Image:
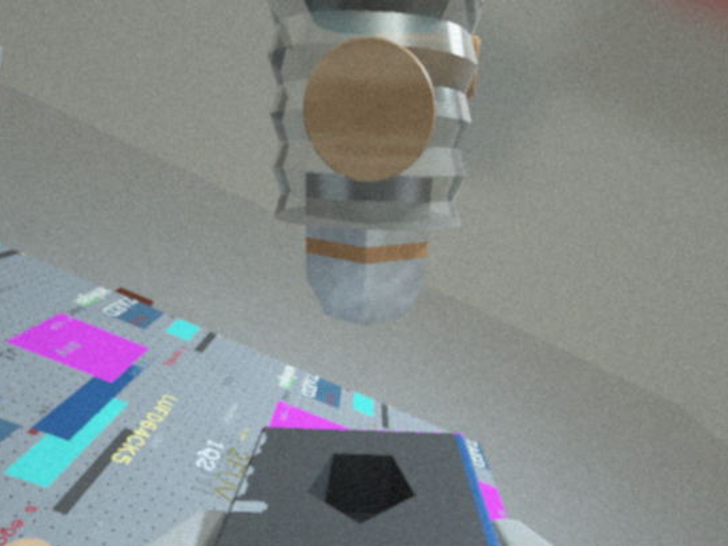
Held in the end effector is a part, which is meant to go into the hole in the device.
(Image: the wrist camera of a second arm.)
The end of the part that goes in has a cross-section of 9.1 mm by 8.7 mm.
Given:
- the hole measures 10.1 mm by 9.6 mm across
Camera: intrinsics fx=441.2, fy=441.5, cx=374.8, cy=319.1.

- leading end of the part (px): [364, 312]
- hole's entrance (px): [361, 481]
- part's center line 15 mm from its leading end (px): [371, 113]
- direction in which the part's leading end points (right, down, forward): [-0.04, 0.94, 0.33]
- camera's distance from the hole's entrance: 4.5 cm
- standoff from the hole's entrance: 17.2 mm
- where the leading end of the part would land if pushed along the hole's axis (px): [358, 482]
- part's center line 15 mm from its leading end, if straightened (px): [371, 113]
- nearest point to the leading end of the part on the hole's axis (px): [368, 312]

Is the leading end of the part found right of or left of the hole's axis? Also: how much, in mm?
0.3 mm left

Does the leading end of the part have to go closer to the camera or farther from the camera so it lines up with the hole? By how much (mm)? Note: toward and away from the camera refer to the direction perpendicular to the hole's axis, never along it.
0.1 mm farther
